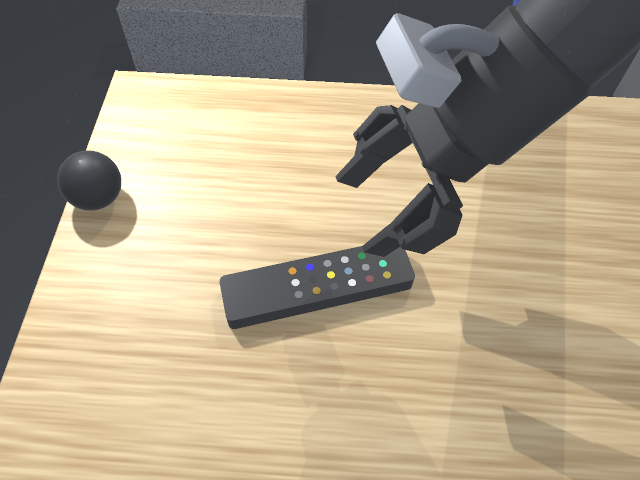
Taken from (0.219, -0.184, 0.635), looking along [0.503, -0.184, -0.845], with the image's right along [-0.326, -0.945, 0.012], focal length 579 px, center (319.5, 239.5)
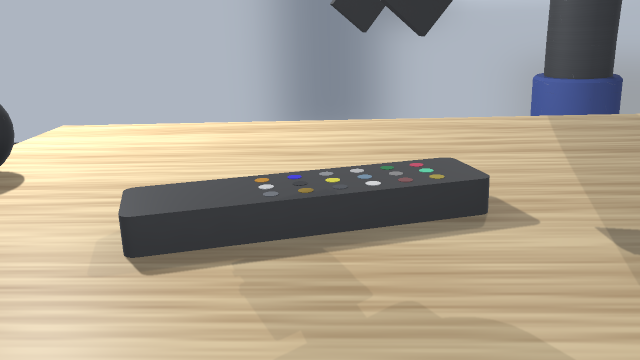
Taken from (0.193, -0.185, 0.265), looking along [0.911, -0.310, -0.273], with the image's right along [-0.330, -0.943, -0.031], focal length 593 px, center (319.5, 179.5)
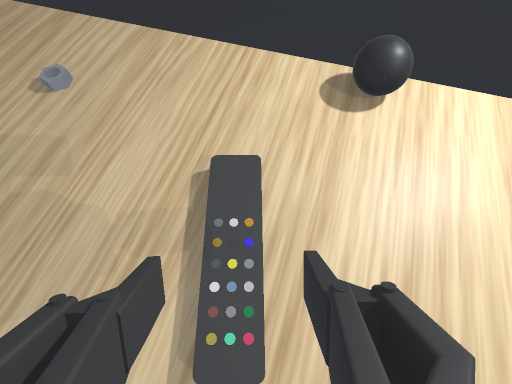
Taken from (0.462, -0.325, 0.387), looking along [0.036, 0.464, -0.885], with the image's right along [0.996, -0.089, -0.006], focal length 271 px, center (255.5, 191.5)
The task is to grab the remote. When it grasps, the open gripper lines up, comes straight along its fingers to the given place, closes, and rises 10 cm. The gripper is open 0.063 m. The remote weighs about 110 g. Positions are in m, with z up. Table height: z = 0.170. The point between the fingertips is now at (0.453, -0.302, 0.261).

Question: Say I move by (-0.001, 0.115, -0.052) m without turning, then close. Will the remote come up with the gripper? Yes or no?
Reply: No
